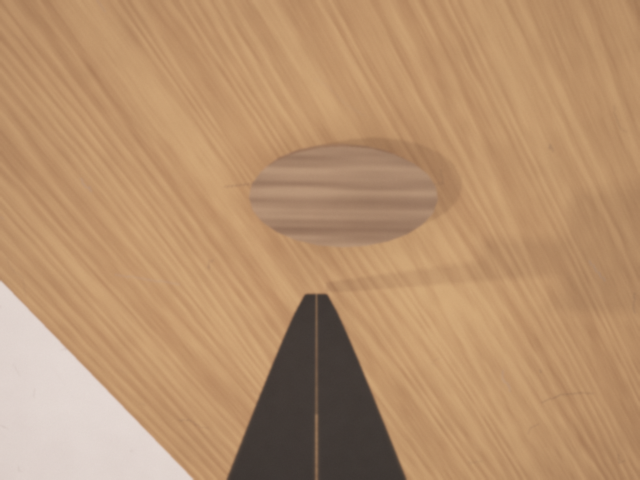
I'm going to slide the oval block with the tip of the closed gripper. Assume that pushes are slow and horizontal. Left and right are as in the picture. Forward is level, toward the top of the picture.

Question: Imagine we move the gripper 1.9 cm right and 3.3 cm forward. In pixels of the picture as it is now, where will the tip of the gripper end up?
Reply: (362, 222)

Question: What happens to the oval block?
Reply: It slides, and turns counterclockwise by about 15° (seen from above).
